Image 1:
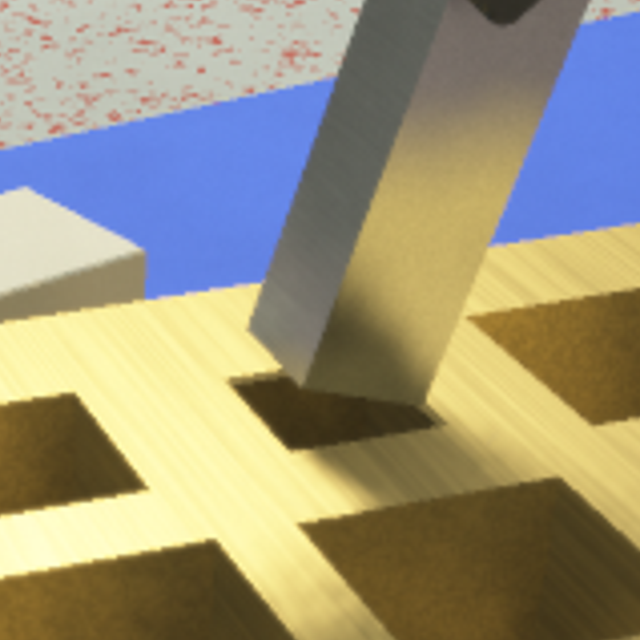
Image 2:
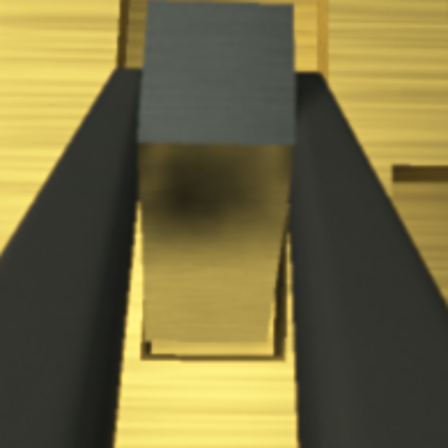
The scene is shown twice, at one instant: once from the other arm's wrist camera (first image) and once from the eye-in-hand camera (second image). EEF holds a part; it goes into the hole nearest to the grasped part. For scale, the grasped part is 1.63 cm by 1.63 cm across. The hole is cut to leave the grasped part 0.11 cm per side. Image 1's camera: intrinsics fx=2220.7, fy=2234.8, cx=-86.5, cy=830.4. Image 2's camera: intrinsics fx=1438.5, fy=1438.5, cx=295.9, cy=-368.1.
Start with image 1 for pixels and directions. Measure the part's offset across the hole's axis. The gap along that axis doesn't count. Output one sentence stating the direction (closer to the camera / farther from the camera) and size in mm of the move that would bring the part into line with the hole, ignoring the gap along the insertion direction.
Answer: Move it 1.0 mm closer to the camera.

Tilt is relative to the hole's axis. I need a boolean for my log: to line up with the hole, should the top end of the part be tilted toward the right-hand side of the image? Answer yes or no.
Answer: no

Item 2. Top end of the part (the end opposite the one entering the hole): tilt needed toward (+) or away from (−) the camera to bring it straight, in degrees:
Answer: 8°
